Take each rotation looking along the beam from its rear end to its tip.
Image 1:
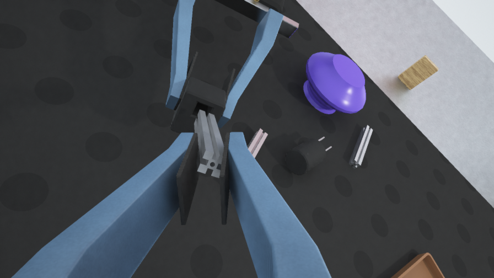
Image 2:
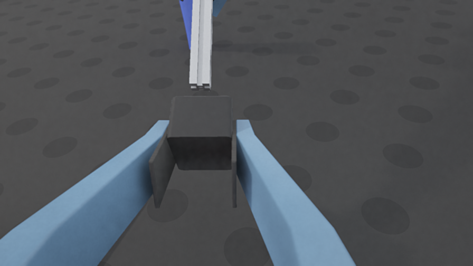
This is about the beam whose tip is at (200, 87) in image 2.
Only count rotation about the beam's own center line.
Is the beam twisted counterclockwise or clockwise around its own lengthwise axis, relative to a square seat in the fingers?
clockwise
